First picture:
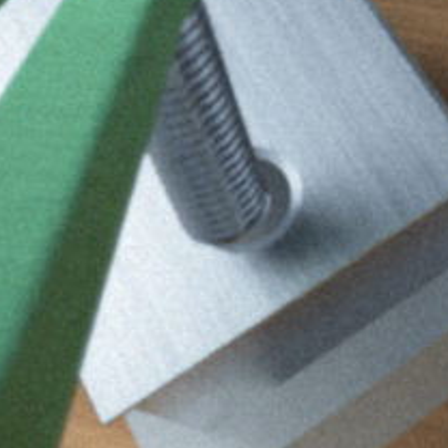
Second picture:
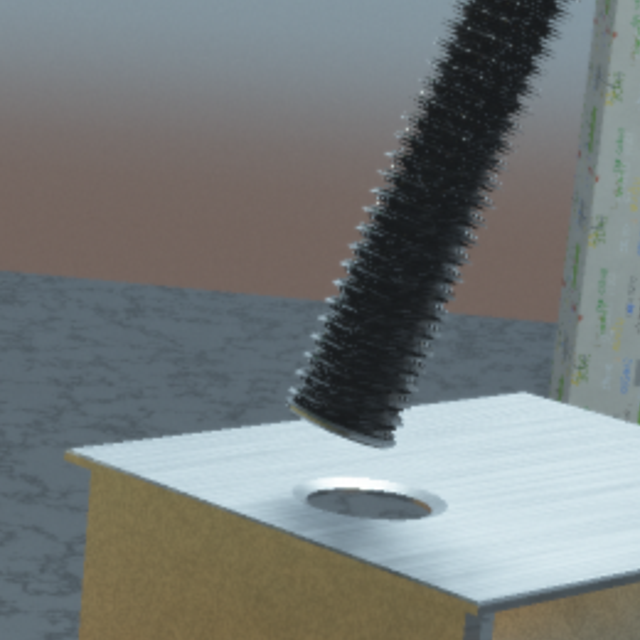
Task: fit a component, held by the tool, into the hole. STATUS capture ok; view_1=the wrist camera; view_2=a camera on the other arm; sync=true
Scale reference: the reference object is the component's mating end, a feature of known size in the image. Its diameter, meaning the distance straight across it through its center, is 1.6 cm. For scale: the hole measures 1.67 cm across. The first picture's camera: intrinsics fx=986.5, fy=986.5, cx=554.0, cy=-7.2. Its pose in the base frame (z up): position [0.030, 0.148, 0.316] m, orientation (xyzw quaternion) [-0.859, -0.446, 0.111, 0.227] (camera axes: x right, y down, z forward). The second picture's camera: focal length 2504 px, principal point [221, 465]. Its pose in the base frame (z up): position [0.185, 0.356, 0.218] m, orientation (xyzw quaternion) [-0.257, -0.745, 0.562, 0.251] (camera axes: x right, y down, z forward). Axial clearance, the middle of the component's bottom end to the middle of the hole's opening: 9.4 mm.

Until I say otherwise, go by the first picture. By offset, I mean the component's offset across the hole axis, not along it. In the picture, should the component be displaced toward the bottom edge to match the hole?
No

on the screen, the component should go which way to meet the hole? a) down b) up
b

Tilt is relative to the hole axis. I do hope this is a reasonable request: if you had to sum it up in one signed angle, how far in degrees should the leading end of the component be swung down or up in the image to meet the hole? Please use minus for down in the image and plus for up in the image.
+17°

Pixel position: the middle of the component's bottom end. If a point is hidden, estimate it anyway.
[225, 210]

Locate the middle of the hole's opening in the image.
[245, 198]

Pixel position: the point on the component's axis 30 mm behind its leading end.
[182, 100]

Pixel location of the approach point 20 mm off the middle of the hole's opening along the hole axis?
[215, 162]

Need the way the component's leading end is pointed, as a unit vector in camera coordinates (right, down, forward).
[0.00, 0.72, 0.69]

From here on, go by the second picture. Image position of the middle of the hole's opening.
[369, 498]

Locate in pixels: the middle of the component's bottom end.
[338, 426]

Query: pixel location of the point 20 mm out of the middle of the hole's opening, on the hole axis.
[384, 350]

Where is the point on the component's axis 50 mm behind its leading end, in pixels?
[486, 69]

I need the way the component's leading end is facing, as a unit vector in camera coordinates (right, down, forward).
[-0.37, 0.91, 0.19]

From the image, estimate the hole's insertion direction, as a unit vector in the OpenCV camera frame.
[-0.08, 0.97, 0.24]

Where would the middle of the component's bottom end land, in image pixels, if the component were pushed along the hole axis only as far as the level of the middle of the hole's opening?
[331, 495]

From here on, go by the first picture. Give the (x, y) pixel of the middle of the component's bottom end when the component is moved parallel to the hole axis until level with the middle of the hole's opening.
[240, 225]
